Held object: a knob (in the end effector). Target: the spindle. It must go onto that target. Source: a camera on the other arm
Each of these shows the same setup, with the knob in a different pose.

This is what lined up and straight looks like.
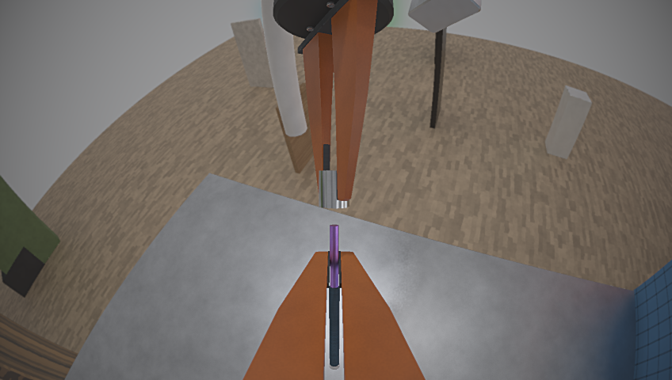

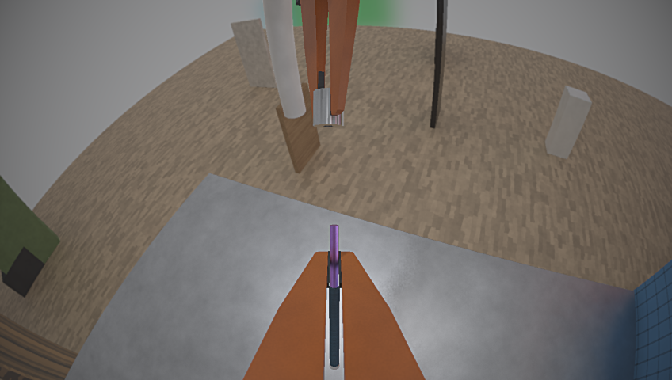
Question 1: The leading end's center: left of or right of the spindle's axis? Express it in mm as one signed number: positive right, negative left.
-3.6
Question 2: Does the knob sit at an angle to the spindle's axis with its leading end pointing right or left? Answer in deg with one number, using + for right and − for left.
0
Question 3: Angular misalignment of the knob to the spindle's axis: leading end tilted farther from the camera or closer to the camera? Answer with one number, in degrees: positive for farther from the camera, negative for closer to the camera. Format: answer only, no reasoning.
0
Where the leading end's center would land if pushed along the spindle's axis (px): (328, 225)
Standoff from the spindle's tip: 58.9 mm
